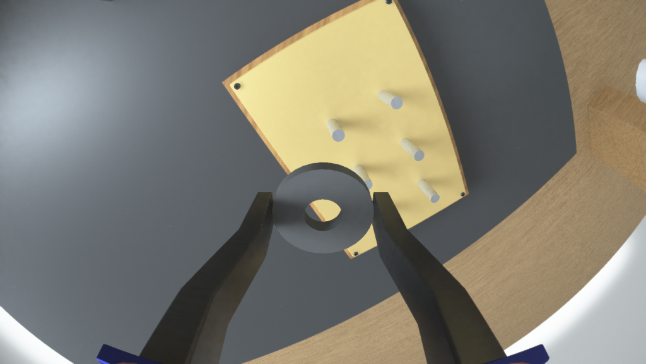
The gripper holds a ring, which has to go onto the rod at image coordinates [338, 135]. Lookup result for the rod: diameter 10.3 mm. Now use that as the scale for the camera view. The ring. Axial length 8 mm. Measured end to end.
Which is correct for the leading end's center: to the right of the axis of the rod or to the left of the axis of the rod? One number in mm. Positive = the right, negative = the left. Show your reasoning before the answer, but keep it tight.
Leading end at (323, 206), rod at (338, 135)
Gap along the axis ≈ 87.0 mm
Pushed straight on, it lands at (310, 145)
Its miss has a component of 29.9 px to the left
Scale that way ≈ 1.26 px/mm
Offset = 29.9 / 1.26 = 23.7 mm
Answer: -23.7
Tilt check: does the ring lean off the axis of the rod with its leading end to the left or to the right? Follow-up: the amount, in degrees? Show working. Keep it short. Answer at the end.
Leading end at (323, 206)
10 mm back along its center line: (323, 218)
If it were straight, that would be at (325, 218)
The difference has a component of 2.2 px to the left
At about 2.08 px/mm, that's 2.2 / 2.08 = 1.1 mm
Its rear end leans asin(1.1 / 10) = 6° that way, so its leading end points to the right
Answer: right, 6°
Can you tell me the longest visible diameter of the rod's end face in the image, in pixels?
13 px
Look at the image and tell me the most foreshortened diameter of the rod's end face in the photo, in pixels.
12 px
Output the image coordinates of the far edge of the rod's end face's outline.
(340, 141)
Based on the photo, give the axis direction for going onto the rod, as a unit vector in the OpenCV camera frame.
[-0.11, -0.48, 0.87]
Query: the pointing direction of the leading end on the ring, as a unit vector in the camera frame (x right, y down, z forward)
[0.00, -0.47, 0.88]
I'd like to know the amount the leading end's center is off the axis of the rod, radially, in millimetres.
23.6 mm
